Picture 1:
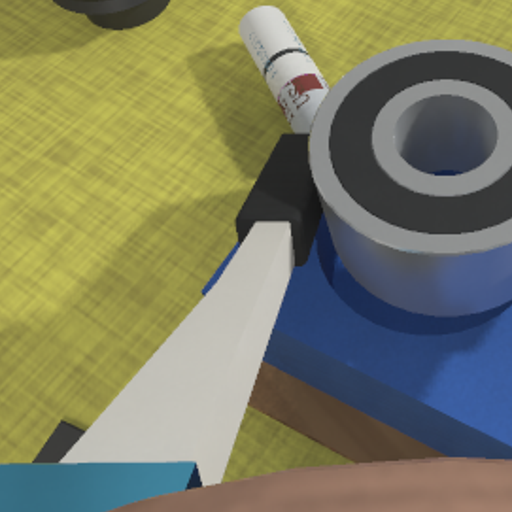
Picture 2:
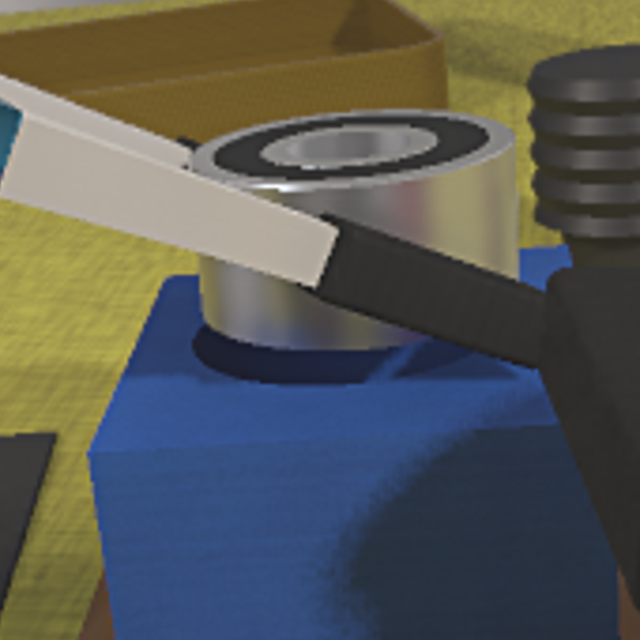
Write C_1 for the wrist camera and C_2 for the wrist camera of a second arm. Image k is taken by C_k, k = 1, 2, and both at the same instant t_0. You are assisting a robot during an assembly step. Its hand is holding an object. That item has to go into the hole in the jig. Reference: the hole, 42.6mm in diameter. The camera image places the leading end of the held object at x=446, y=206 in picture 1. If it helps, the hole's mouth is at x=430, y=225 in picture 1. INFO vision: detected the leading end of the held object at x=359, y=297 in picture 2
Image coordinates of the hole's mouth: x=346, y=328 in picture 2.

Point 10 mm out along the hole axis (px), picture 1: x=429, y=196
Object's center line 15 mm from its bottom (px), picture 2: x=352, y=188
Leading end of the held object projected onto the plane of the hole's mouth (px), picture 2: x=362, y=332
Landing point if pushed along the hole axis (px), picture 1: x=447, y=220

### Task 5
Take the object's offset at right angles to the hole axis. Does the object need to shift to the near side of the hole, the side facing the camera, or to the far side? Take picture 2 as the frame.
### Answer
far

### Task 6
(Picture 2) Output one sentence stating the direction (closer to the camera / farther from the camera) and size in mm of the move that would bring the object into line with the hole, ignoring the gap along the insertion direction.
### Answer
Move it 2.4 mm farther from the camera.
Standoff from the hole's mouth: 0.51 cm
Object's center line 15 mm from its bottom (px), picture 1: x=446, y=156
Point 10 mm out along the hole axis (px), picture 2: x=340, y=258

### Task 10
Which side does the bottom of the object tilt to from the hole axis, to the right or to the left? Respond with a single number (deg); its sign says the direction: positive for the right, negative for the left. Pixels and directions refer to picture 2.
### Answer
-1

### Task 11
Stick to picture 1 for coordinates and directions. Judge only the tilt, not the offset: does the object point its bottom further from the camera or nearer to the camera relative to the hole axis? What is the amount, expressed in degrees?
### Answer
1° nearer
